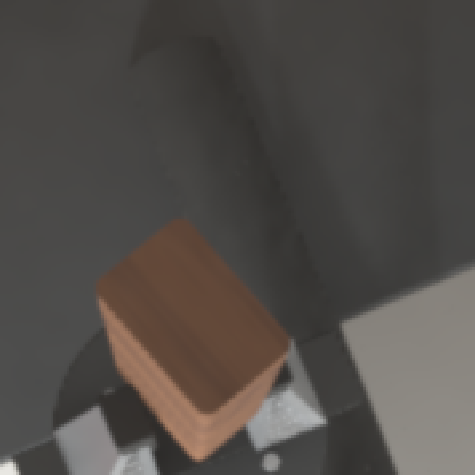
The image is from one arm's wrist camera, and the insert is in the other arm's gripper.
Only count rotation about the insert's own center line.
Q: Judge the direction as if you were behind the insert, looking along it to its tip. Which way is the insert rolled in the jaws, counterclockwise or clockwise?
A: clockwise
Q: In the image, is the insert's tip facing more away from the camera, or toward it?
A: toward
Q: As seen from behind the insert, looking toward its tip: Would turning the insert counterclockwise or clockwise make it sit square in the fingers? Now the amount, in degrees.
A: counterclockwise, 18 degrees
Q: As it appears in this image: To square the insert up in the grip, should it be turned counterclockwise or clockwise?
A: clockwise
